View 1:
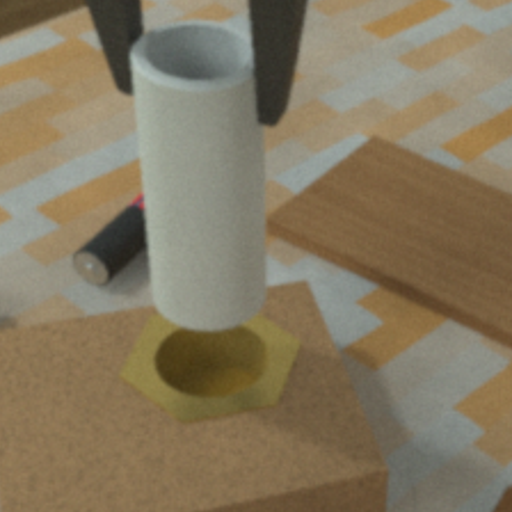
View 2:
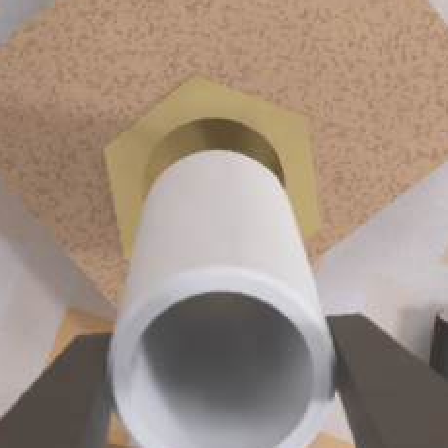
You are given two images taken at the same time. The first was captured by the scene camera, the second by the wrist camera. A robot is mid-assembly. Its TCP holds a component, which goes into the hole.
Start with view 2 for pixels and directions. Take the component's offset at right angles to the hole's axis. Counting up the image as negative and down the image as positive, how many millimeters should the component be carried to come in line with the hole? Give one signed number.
-1.4 mm
